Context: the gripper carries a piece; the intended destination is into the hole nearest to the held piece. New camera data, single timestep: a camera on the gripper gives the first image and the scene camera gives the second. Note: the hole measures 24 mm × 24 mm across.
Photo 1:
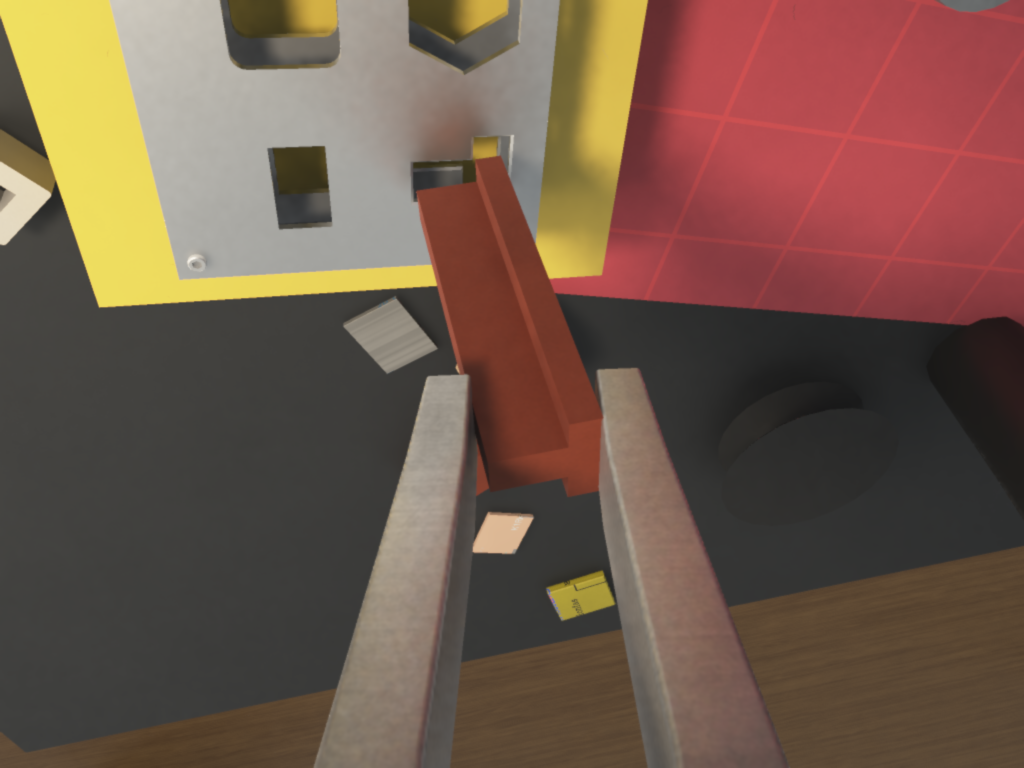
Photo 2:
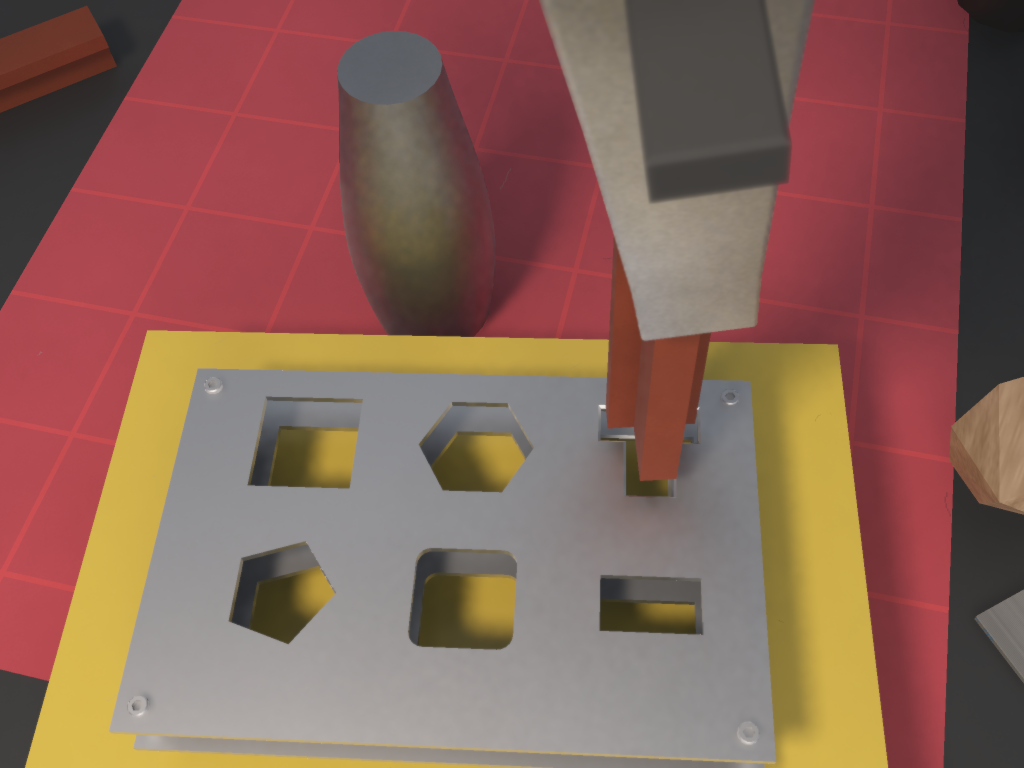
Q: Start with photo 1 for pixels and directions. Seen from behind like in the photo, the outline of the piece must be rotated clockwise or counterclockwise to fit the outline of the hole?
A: clockwise
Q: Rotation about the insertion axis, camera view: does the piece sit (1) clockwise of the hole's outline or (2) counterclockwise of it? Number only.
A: 2
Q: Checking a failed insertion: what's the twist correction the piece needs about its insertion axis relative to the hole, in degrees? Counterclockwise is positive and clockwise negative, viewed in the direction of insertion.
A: -5°
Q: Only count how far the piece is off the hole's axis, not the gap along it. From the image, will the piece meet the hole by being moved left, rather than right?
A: No
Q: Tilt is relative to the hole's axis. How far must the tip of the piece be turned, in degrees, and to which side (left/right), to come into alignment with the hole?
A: 2 degrees, right
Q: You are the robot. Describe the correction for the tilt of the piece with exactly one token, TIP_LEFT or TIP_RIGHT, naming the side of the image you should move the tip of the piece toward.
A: TIP_RIGHT
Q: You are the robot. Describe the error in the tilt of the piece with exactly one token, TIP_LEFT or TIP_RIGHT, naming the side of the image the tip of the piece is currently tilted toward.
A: TIP_LEFT
